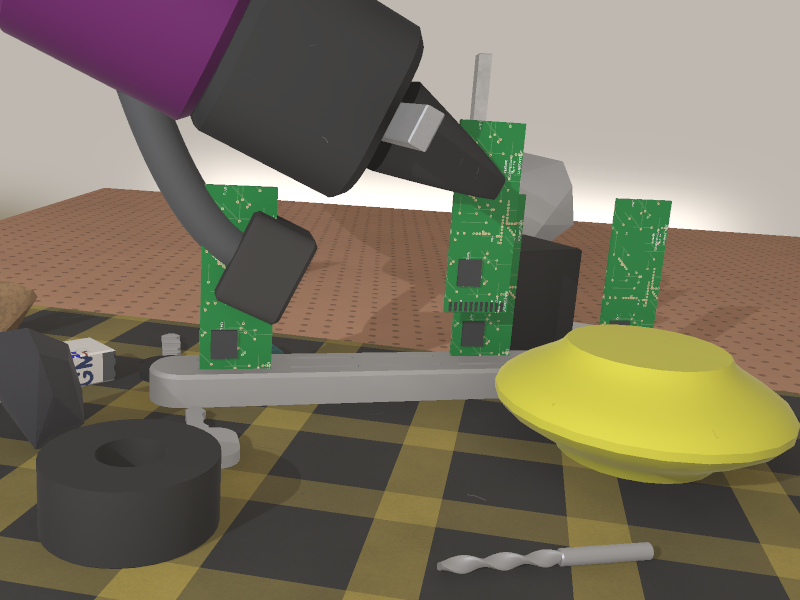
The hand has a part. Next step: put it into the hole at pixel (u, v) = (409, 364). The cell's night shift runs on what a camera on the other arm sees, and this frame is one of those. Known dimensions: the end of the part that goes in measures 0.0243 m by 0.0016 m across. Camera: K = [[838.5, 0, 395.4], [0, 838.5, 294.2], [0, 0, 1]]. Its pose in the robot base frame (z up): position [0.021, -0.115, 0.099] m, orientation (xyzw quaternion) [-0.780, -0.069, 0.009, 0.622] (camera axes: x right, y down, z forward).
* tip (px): (475, 312)
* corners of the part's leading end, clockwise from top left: (443, 311), (504, 311), (506, 312), (444, 312)
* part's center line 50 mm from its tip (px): (488, 175)
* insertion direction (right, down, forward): [-0.07, 0.97, 0.23]
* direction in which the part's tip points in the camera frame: [-0.07, 0.97, 0.23]
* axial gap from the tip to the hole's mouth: 20.2 mm
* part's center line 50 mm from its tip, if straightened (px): (488, 175)
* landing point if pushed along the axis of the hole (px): (470, 364)
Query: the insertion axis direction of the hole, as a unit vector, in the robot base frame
[0.00, 0.00, -1.00]
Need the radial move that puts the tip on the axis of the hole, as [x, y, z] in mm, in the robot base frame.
[-21.8, -8.1, 0.0]
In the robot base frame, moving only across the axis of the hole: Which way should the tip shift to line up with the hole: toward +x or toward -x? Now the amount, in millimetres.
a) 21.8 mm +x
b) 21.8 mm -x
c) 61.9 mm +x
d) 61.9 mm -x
b
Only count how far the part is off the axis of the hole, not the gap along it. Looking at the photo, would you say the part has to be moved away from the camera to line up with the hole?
No
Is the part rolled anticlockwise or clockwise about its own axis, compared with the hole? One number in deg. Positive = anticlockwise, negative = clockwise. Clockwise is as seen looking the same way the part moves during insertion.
0
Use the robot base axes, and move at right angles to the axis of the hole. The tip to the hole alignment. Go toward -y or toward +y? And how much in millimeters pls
-y, 8.1 mm
